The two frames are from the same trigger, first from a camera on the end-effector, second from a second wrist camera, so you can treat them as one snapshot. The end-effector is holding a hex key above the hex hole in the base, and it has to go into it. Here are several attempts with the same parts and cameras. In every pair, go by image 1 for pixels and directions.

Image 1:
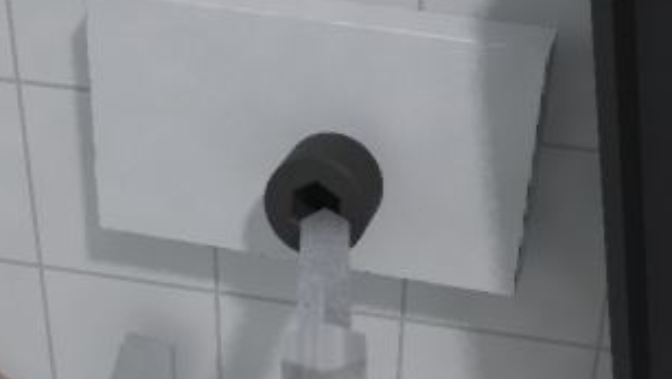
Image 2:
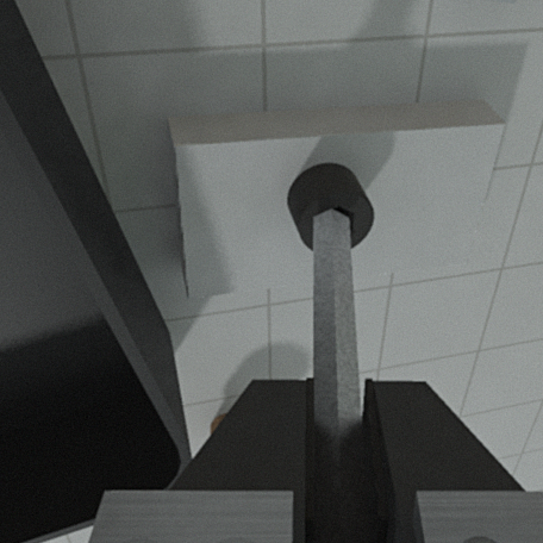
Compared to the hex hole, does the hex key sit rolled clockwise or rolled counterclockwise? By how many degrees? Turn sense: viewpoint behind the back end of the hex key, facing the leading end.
2° counterclockwise
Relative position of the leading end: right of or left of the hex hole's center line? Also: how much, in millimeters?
2 mm right
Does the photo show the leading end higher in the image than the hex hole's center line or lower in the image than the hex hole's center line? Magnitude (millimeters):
2 mm lower
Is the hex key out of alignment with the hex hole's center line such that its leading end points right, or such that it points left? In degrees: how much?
15° left
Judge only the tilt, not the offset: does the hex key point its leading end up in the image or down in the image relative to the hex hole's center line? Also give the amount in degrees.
2° up
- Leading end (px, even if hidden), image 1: (324, 231)
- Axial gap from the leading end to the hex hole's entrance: 3 mm

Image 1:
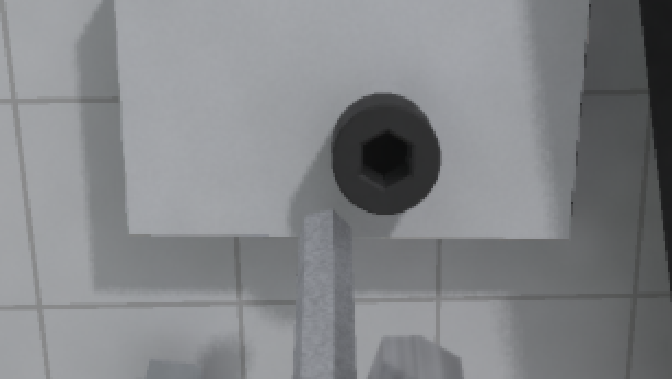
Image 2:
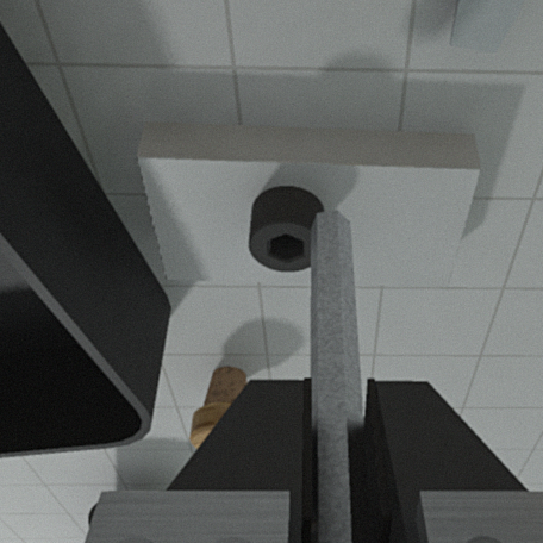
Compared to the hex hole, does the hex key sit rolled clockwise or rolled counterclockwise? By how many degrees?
16° clockwise
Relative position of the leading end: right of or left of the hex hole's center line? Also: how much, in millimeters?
9 mm left
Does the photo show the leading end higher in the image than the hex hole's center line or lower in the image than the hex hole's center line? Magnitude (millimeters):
10 mm lower
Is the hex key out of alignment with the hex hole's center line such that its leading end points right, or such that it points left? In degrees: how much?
1° right
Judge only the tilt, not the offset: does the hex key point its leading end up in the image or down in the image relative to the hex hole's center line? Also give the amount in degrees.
11° up
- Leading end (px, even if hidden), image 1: (325, 231)
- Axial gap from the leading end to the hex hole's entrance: 2 mm

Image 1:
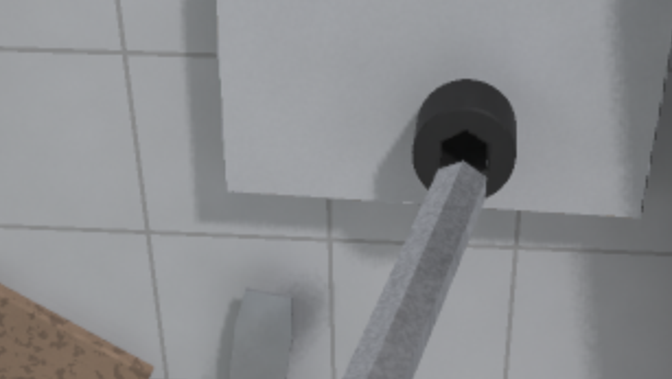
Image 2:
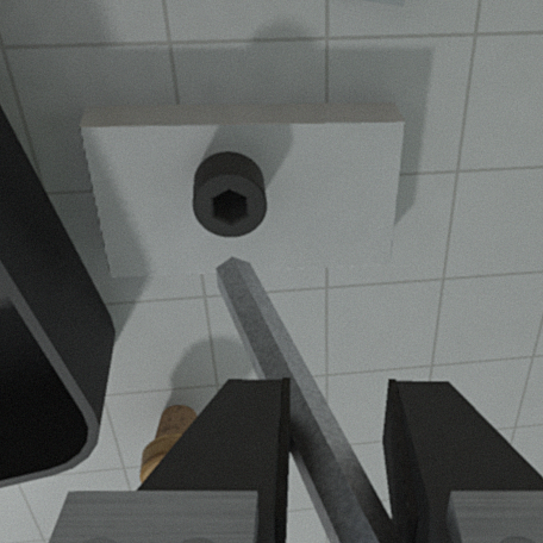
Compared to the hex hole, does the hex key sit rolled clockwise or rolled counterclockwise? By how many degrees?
0°
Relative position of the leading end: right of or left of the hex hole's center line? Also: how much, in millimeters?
0 mm
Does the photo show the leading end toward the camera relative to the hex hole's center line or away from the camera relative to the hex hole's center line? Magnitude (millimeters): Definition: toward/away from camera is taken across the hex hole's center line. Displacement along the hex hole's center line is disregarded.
5 mm toward
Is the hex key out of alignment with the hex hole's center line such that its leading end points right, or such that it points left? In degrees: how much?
11° right
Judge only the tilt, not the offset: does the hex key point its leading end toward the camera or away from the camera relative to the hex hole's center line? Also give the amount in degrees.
7° toward
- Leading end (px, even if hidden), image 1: (462, 183)
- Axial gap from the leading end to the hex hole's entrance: 18 mm

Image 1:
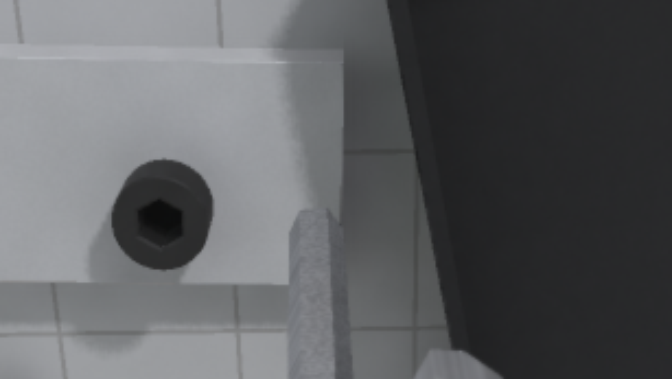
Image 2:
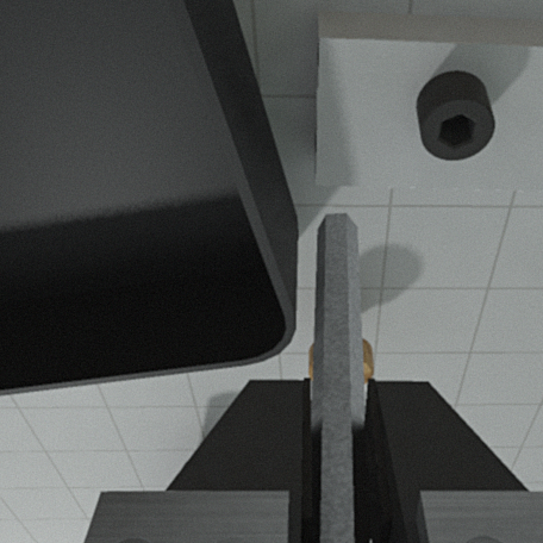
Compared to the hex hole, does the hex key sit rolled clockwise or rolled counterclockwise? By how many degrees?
24° clockwise
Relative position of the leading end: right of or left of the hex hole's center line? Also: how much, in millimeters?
24 mm right
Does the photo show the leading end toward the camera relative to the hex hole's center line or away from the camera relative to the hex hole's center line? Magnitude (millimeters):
13 mm toward
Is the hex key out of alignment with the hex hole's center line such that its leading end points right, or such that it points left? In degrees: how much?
3° left
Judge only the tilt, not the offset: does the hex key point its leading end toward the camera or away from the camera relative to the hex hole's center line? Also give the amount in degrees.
7° toward
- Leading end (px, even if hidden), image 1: (316, 229)
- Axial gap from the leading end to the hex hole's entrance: 23 mm
